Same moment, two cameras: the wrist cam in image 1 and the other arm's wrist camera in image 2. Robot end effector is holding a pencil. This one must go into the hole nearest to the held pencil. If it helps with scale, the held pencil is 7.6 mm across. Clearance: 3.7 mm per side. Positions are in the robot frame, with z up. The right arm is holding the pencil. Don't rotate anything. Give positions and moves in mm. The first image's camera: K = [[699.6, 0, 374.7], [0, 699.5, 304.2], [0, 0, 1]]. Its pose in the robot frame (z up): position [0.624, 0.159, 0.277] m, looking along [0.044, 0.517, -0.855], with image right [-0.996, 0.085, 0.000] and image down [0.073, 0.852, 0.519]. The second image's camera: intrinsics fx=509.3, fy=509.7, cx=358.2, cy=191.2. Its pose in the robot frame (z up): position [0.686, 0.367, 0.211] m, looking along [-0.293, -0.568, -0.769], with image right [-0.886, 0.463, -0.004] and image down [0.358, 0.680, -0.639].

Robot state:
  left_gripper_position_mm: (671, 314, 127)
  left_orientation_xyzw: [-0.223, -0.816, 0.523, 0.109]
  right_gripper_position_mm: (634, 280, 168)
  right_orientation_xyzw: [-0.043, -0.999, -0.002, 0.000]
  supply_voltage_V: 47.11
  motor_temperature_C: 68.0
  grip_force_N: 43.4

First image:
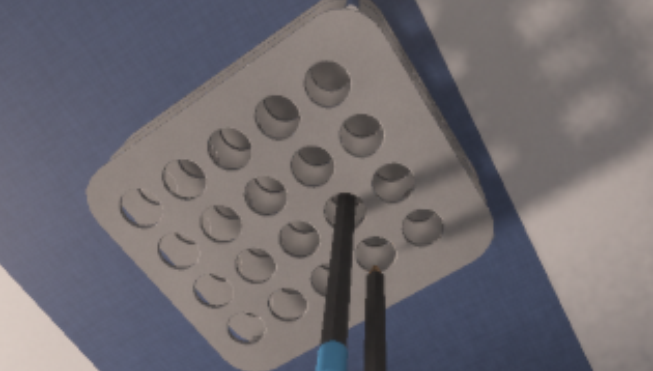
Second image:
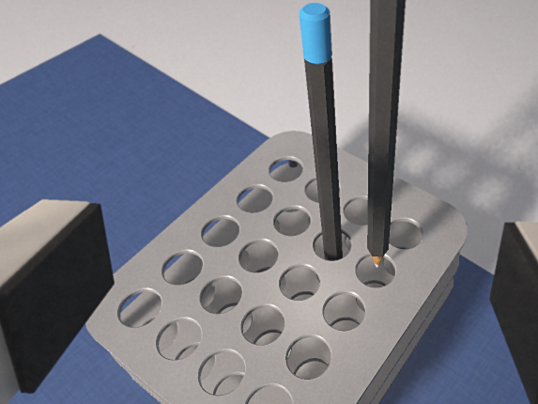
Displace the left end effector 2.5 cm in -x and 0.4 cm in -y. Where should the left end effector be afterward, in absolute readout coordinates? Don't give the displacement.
(646, 310, 127)

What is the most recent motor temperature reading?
68.0 C

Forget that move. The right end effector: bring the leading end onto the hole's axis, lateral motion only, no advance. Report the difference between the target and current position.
(0, -1, 0)
